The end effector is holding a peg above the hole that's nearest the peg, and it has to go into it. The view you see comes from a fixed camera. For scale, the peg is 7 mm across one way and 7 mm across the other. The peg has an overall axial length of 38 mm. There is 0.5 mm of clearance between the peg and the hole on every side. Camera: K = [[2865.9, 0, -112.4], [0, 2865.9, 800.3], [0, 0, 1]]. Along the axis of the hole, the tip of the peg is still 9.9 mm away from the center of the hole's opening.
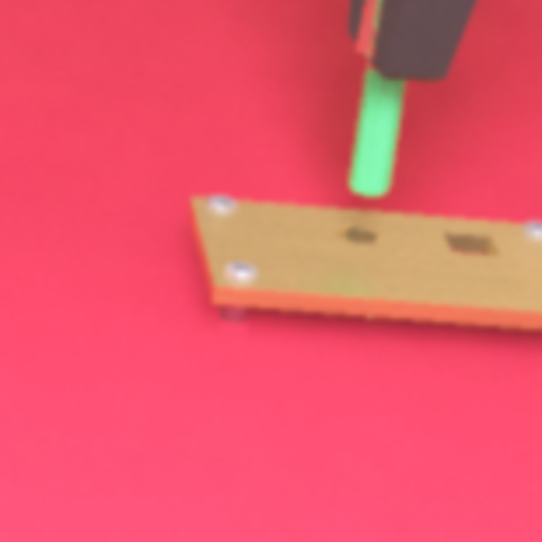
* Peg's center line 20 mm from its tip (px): (383, 90)
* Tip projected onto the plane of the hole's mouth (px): (359, 236)
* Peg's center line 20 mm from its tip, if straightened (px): (387, 91)
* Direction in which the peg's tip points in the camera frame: [-0.06, 0.84, 0.53]
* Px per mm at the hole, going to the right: 5.1
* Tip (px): (368, 189)
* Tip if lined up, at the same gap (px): (368, 188)
